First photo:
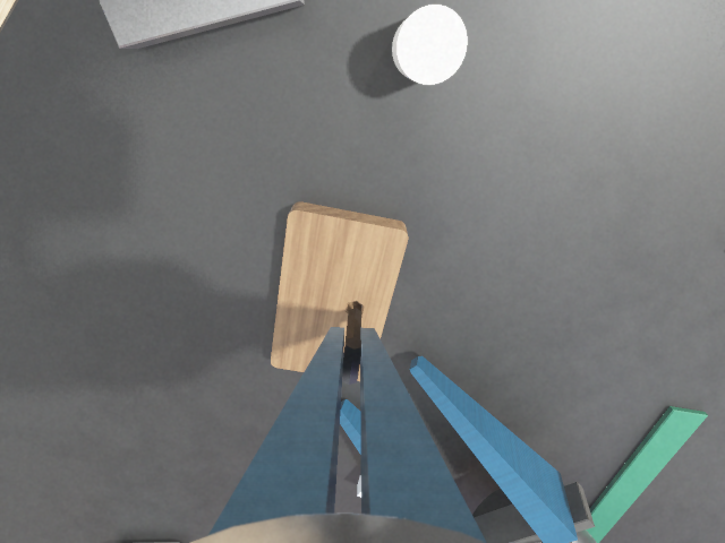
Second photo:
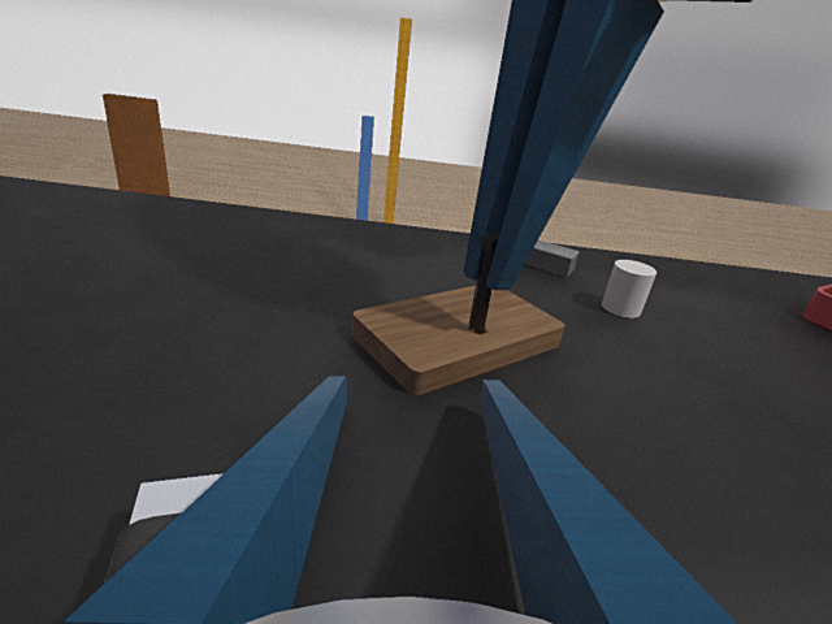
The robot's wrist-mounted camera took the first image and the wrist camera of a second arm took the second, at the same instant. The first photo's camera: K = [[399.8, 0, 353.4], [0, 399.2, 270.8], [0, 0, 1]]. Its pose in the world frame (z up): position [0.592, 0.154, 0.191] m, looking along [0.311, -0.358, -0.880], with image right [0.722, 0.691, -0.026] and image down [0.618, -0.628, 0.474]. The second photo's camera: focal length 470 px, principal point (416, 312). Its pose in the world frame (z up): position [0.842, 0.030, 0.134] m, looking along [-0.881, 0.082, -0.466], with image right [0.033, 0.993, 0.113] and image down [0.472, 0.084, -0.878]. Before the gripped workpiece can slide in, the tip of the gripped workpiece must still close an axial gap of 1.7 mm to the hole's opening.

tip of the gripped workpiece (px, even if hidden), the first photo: (354, 313)
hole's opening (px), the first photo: (354, 308)
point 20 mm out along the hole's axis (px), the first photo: (353, 334)
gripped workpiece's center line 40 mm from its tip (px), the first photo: (350, 372)
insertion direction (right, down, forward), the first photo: [0.03, -0.47, 0.88]
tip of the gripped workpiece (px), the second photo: (476, 327)
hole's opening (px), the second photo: (477, 329)
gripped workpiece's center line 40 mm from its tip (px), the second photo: (492, 240)
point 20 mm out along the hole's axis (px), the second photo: (485, 288)
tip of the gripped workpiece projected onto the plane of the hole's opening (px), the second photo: (475, 330)
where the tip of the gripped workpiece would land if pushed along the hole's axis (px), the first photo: (355, 311)

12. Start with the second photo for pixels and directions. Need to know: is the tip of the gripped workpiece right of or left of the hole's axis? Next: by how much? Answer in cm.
left, 0.07 cm

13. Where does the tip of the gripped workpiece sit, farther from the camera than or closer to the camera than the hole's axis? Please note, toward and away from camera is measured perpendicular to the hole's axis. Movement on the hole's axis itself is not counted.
closer

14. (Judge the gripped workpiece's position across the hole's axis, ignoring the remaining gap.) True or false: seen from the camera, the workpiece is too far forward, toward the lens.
True

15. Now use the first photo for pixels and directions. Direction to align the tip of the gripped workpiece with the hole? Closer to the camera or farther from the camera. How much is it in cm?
closer, 0.15 cm

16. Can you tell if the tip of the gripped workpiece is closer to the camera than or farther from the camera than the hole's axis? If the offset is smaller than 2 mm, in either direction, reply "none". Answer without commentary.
none
